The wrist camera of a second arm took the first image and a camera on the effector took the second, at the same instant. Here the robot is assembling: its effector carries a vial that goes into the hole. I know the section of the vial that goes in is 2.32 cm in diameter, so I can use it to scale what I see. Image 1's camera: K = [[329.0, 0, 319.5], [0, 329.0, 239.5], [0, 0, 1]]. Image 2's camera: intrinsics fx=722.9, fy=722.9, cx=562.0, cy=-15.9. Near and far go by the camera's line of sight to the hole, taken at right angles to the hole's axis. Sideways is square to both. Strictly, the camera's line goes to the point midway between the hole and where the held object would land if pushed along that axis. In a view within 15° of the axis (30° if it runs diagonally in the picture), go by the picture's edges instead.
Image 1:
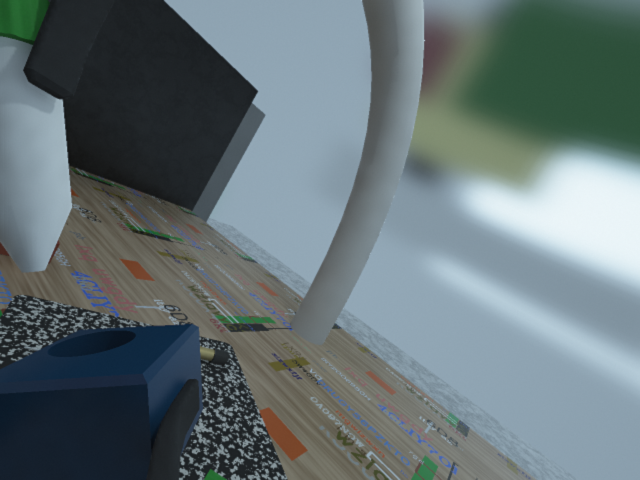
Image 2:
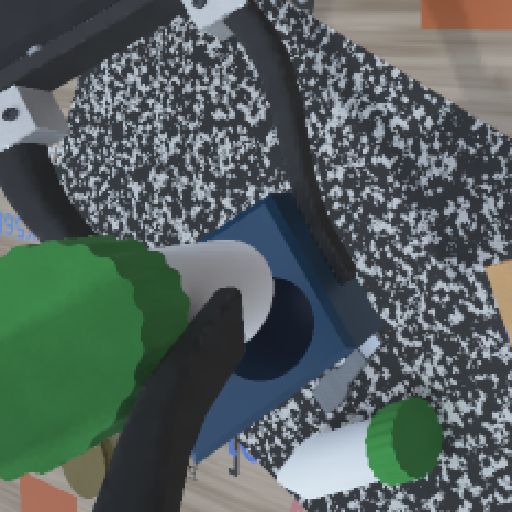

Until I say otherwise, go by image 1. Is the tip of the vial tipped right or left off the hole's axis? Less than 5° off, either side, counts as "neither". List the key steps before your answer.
Tip at (33, 271)
50 mm back along its center line: (19, 116)
If it were straight, that would be at (21, 116)
The difference has a component of 3.2 px left
At about 4.23 px/mm, that's 3.2 / 4.23 = 0.8 mm
Its tail end leans asin(0.8 / 50) = 1° that way, so its tip points right
So: neither
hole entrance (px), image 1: (94, 342)
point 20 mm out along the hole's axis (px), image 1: (90, 287)
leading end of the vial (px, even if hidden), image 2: (252, 284)
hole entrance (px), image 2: (265, 328)
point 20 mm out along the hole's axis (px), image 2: (236, 342)
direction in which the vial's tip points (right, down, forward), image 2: [-0.06, 0.29, 0.96]
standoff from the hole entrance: 27.8 mm
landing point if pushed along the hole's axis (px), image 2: (289, 273)
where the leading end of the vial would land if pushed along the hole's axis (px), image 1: (39, 353)
